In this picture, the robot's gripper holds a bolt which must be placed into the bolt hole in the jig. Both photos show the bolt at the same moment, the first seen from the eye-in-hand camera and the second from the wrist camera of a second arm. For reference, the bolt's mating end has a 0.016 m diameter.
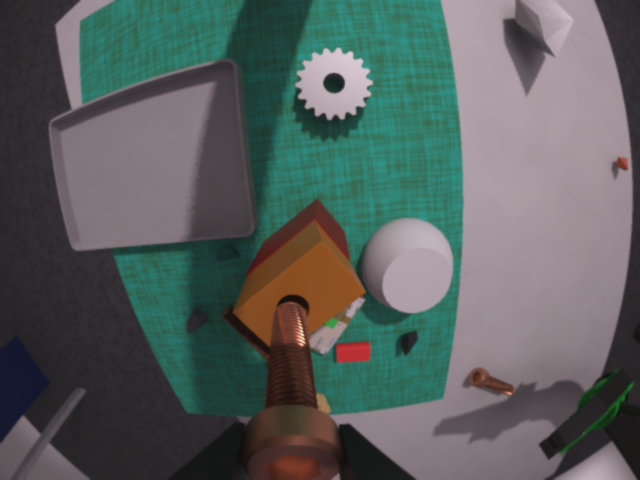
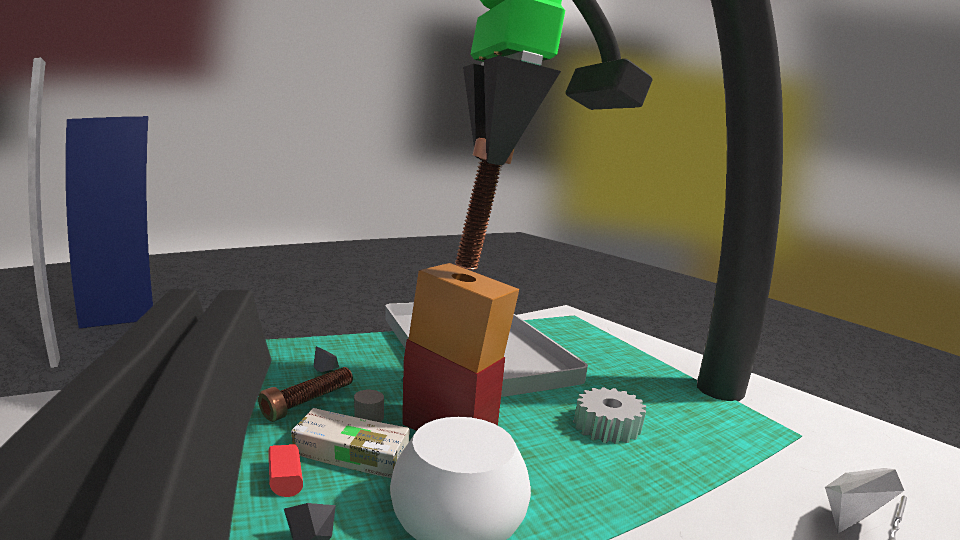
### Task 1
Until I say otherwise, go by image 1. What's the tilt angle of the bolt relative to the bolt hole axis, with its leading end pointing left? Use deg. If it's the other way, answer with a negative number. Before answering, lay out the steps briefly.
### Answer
Leading end at (289, 316)
50 mm back along its center line: (290, 385)
If it were straight, that would be at (288, 389)
The difference has a component of 1.8 px right
At about 3.08 px/mm, that's 1.8 / 3.08 = 0.6 mm
Its rear end leans asin(0.6 / 50) = 1° that way, so its leading end points left
Answer: 1

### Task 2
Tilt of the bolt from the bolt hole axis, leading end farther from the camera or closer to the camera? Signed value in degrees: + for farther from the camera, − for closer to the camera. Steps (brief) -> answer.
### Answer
If it were straight, the bolt would be seen about 29° from end-on
It's seen about 27° from end-on
Its rear end leans 29 - 27 = 2° closer to the camera, so its leading end points farther from the camera
Answer: 2
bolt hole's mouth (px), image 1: (293, 309)
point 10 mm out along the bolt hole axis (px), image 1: (292, 319)
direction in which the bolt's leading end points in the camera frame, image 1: [-0.09, -0.22, 0.97]
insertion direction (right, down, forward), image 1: [-0.08, -0.25, 0.96]
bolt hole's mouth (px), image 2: (463, 277)
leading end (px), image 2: (466, 265)
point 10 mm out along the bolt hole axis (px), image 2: (466, 263)
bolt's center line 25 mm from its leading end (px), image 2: (474, 229)
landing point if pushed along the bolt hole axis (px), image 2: (464, 276)
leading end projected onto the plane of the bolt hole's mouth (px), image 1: (290, 308)
